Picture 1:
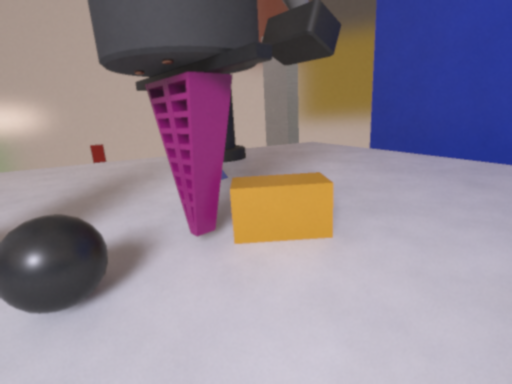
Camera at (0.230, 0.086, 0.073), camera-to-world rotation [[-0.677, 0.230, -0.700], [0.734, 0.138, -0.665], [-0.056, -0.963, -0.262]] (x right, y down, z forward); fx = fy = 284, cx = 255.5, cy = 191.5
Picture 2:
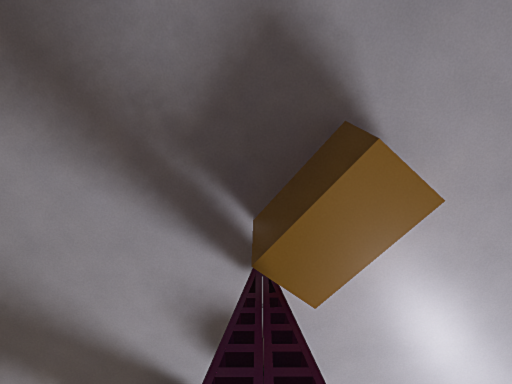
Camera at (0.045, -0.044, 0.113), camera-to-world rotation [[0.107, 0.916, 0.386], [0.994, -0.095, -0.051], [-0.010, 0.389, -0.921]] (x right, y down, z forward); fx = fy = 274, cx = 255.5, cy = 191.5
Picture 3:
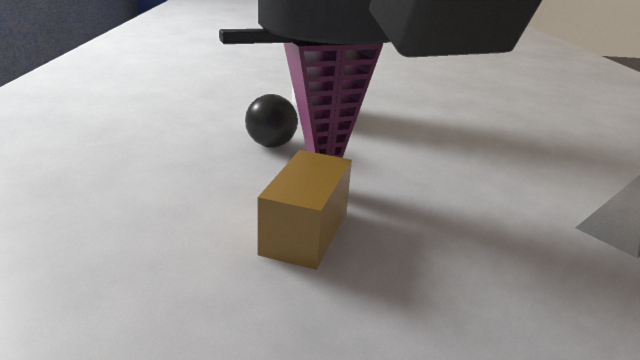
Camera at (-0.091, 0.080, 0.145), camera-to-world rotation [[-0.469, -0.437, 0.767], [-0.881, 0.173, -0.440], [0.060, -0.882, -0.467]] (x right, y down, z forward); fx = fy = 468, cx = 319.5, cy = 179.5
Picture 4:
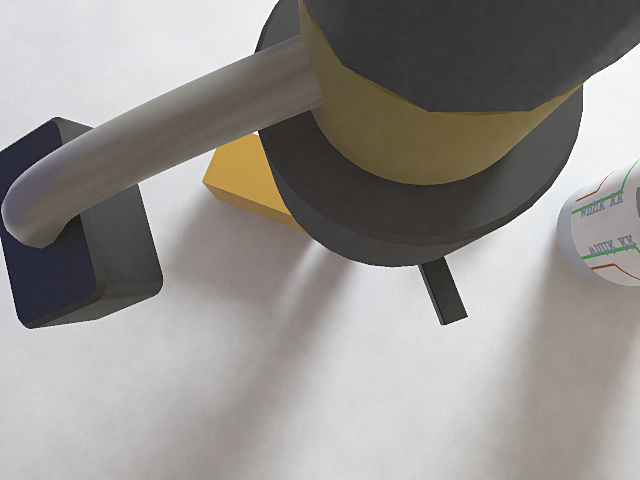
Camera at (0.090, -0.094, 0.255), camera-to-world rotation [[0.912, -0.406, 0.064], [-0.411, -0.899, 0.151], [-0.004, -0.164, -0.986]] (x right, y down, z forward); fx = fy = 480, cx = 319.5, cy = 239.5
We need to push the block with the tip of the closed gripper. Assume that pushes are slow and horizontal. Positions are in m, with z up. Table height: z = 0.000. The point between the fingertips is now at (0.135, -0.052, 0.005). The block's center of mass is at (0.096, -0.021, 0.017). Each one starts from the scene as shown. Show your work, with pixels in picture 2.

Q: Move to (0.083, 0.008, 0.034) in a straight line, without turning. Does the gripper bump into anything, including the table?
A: Path of the gripper's tip: (262, 276) to (438, 190)
Height above the table: 0.005 m to 0.034 m
After 0.007 m, a finger hits the block at (301, 299).
Answer: Yes.

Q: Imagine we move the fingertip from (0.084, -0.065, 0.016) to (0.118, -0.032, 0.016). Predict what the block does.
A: Center of mass: (330, 212)
Path: (216, 193) to (305, 258)
Looking along the push, its line passes 0.022 m right of the center of mass.
Pushing on the right turns it counterclockwise.
Answer: It slides, and turns counterclockwise by about 50° (seen from above).

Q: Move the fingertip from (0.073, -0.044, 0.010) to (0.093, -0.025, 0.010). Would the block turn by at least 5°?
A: Center of mass: (330, 212)
Path: (266, 157) to (317, 197)
The line of the push goes through the center of mass.
That leaves almost no lever to turn it.
Answer: No.

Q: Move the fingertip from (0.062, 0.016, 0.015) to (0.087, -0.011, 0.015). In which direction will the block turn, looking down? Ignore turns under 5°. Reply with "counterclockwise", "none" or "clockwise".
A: Center of mass: (330, 212)
Path: (438, 110) to (355, 186)
The line of the push goes through the center of mass.
That leaves almost no lever to turn it.
Answer: none

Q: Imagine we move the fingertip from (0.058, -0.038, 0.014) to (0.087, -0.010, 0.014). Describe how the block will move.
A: Center of mass: (330, 212)
Path: (279, 116) to (358, 184)
Looking along the push, its line passes 0.015 m left of the center of mass.
Pushing on the left turns it clockwise.
Answer: It slides, and turns clockwise by about 40° (seen from above).
